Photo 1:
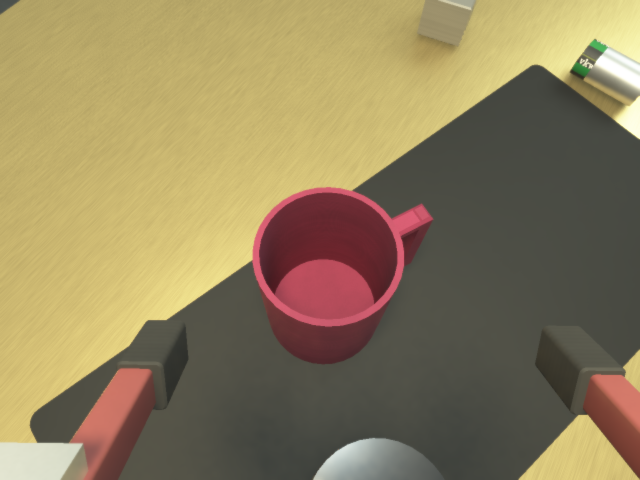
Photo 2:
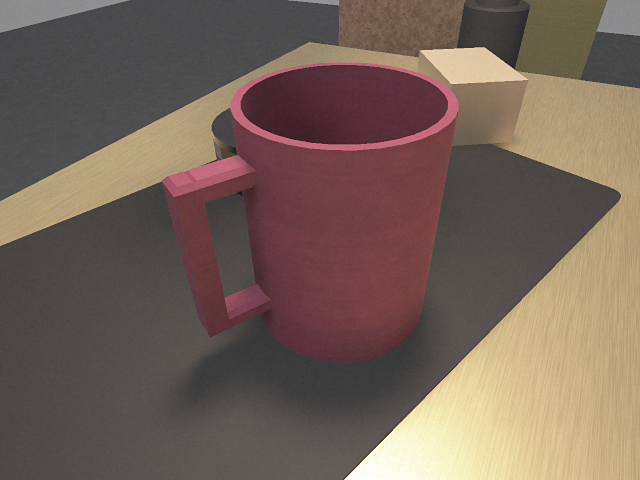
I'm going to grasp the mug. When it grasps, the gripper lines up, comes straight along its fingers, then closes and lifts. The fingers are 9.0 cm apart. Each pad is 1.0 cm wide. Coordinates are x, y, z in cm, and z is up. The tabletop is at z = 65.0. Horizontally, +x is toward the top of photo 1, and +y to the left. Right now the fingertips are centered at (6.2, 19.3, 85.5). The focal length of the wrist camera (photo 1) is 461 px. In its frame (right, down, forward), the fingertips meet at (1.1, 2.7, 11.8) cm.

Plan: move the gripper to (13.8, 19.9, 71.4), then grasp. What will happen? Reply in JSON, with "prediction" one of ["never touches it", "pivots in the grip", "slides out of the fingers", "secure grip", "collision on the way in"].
{"prediction": "secure grip"}

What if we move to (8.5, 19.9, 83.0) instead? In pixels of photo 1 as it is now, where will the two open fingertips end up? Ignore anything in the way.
(196, 289) and (471, 293)

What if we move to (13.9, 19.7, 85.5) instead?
(206, 105) and (479, 111)

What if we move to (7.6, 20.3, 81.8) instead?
(189, 325) and (452, 328)

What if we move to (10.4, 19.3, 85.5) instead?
(205, 199) and (509, 204)

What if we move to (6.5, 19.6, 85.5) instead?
(179, 329) and (526, 334)

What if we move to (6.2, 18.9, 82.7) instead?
(223, 362) and (512, 365)

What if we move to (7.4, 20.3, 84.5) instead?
(167, 306) and (481, 311)
